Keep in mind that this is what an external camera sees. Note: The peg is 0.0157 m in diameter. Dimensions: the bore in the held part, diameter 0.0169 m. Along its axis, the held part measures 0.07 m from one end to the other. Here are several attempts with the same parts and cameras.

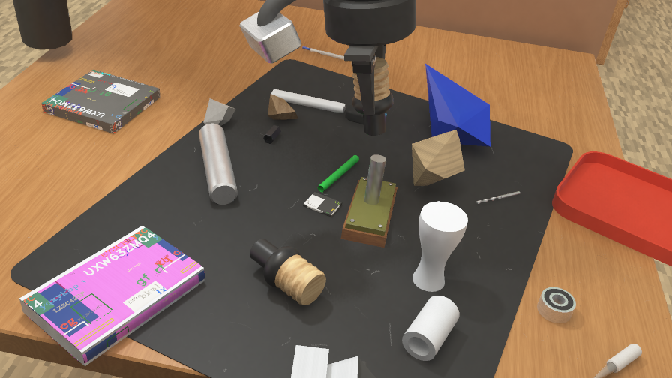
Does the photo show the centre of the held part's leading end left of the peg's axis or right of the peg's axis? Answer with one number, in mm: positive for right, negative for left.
-7
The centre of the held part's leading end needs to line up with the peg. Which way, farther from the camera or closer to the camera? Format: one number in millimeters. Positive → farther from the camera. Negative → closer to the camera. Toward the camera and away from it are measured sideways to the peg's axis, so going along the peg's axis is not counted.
-1
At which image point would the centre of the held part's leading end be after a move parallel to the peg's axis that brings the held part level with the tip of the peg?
(371, 157)
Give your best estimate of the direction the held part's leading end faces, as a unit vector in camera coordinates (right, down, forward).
[0.10, 0.84, 0.53]

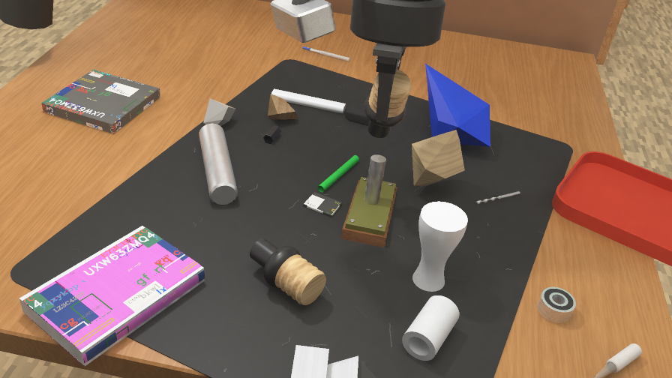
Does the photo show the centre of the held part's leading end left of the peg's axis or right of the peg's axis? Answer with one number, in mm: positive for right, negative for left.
-5
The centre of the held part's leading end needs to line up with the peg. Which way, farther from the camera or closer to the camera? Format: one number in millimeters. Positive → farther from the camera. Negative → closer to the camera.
-2
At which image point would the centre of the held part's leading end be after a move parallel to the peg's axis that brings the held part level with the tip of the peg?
(374, 157)
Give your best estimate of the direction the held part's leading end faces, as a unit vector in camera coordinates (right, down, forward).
[-0.14, 0.55, 0.83]

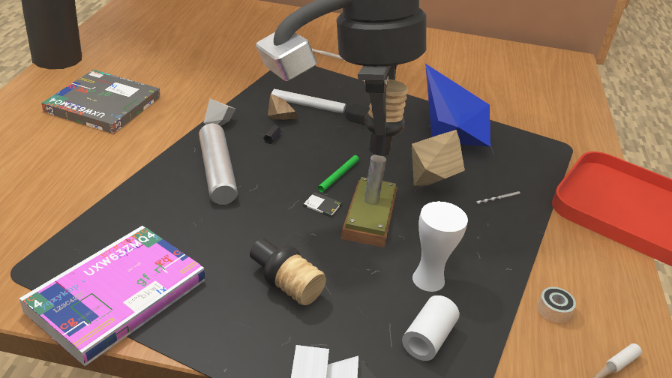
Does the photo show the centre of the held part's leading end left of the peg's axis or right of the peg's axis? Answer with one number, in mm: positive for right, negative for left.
0
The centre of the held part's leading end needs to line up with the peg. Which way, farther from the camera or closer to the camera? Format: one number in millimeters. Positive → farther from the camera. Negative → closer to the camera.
0
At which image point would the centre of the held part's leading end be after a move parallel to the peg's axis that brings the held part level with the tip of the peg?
(378, 158)
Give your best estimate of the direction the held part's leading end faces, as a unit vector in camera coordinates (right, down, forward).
[-0.11, 0.85, 0.52]

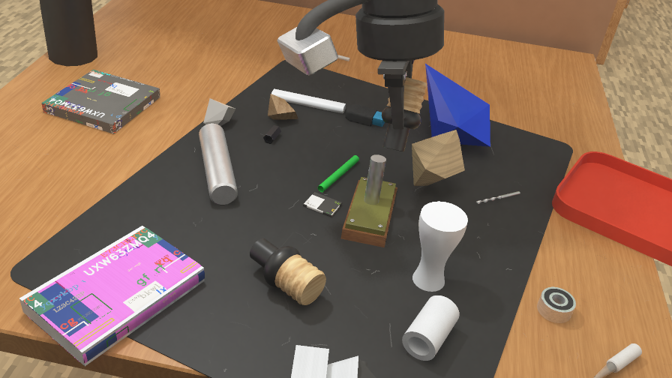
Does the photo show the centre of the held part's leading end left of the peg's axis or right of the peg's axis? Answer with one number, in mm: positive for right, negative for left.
13
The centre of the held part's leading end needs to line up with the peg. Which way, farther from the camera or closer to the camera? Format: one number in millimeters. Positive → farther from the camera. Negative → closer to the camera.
2
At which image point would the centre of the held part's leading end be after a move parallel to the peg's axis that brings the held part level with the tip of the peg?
(391, 161)
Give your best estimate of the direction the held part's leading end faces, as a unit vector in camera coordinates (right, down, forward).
[-0.23, 0.97, 0.11]

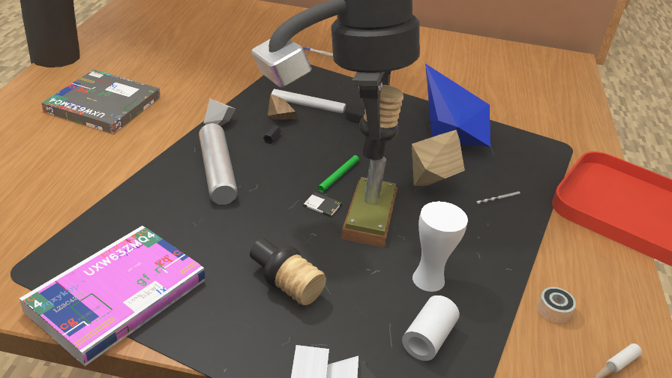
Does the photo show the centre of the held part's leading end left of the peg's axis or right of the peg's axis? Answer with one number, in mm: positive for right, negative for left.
-6
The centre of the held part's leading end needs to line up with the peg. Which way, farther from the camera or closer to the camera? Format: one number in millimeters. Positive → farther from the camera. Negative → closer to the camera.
-5
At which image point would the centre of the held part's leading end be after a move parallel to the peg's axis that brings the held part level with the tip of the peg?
(372, 155)
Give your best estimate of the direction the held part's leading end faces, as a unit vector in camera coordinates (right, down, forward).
[-0.16, 0.84, 0.52]

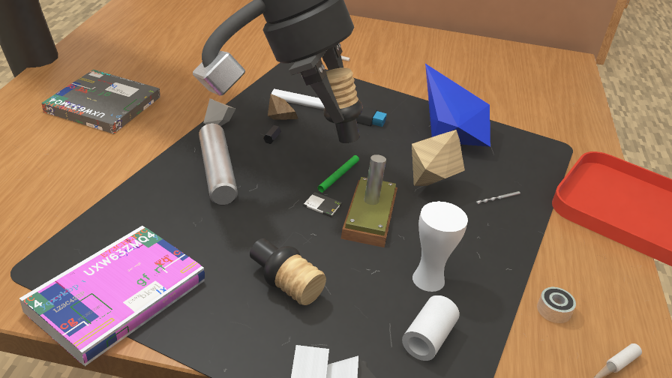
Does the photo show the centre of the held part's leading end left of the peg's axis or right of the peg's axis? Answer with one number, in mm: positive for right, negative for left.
-32
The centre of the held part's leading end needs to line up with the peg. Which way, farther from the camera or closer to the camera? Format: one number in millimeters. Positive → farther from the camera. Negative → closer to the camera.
-14
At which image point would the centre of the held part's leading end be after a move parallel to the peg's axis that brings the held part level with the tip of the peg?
(348, 147)
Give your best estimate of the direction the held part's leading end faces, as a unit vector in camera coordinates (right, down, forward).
[0.21, 0.87, 0.45]

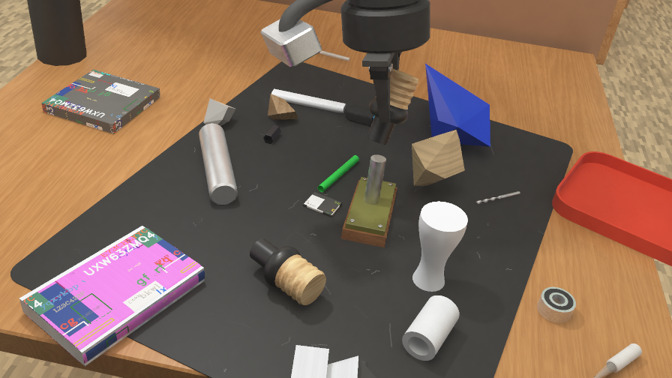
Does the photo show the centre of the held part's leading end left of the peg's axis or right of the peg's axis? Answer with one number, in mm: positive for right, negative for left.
-4
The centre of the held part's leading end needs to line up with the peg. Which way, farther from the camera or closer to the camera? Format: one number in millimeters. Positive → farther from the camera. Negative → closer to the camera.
-1
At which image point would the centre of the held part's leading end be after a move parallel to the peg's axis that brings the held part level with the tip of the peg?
(374, 157)
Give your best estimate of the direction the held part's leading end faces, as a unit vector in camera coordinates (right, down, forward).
[-0.34, 0.90, 0.28]

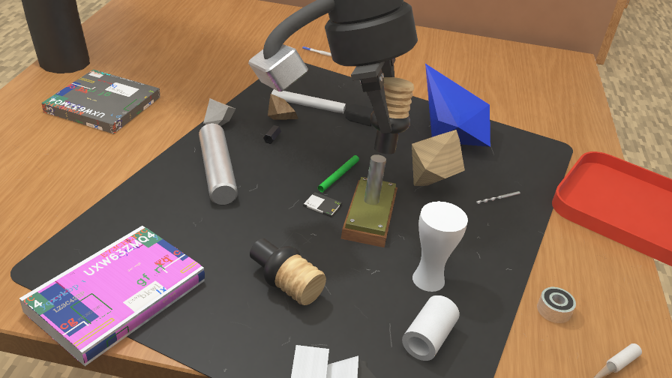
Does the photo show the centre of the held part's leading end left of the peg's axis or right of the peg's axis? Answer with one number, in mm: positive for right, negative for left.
5
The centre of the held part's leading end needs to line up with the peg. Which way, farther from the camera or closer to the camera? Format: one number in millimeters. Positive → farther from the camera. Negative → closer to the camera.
1
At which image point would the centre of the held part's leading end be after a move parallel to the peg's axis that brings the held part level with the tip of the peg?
(383, 159)
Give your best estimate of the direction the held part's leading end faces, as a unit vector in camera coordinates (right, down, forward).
[-0.14, 0.89, 0.43]
